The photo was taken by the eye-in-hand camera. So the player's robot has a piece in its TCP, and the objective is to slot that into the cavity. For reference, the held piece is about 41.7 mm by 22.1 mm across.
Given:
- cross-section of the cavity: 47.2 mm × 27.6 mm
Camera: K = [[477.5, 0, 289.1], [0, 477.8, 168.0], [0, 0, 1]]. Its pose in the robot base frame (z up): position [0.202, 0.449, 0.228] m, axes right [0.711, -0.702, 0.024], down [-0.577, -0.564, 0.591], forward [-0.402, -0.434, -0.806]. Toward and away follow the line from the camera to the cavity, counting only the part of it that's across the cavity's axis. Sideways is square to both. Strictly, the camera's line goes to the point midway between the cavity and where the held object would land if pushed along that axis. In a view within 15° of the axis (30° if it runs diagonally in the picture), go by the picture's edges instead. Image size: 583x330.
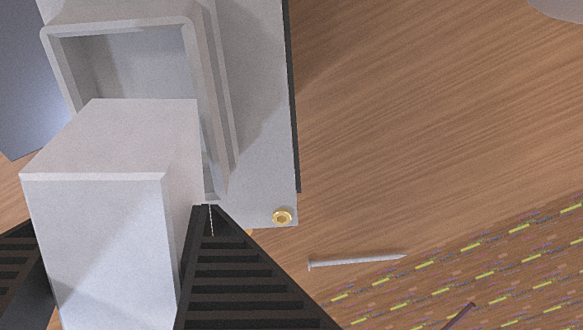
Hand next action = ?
Swing the piece's tail end 3 degrees to the right and 8 degrees away from the viewer, pivoting on its leading end. Twist it 5 degrees anticlockwise, as seen from its tail end. Shift the piece 7.2 mm to the left and 3.9 mm toward the viewer. Then guide it straight in.
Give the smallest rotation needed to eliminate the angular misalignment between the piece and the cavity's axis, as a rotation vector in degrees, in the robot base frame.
[6, -6, 0]
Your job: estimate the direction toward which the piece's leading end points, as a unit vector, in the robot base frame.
[-0.11, -0.10, -0.99]
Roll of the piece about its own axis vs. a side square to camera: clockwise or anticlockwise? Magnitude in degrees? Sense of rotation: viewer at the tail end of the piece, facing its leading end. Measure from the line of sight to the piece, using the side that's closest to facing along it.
anticlockwise, 26 degrees
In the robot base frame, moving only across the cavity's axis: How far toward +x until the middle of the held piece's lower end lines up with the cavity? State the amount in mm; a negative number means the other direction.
1.3
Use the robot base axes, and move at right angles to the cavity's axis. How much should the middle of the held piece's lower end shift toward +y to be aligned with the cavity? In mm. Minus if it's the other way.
8.1
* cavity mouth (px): (144, 127)
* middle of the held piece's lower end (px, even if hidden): (156, 182)
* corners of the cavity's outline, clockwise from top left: (56, 40), (179, 30), (214, 196), (116, 202)
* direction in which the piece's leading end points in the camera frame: [-0.03, -0.47, 0.88]
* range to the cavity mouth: 12.5 cm
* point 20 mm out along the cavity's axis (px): (123, 175)
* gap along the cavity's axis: 14.0 mm
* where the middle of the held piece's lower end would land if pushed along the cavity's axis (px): (167, 148)
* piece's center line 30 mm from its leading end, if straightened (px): (124, 282)
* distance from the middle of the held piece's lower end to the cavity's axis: 8.2 mm
